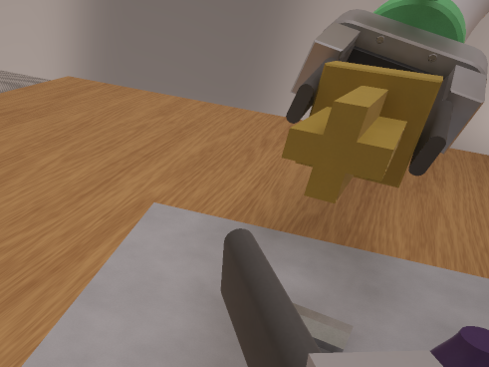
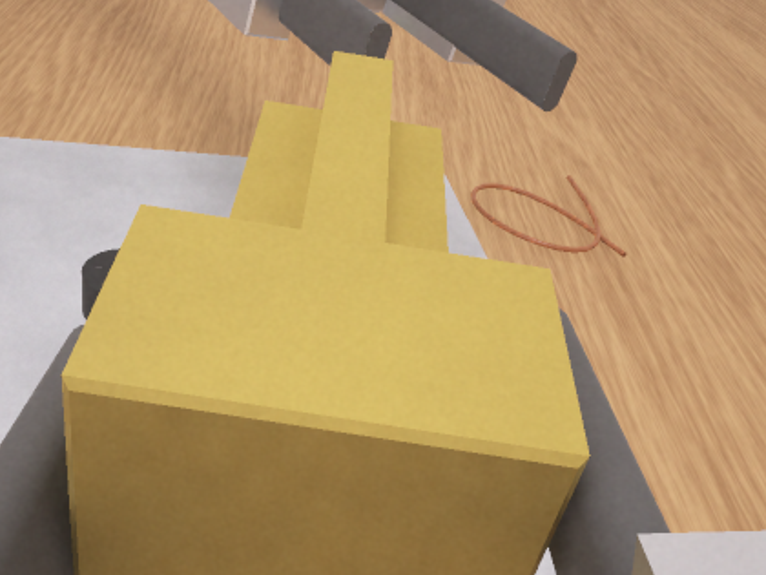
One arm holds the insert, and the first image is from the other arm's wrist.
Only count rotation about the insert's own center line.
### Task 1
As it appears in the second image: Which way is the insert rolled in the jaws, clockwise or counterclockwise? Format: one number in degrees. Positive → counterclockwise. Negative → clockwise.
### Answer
-12
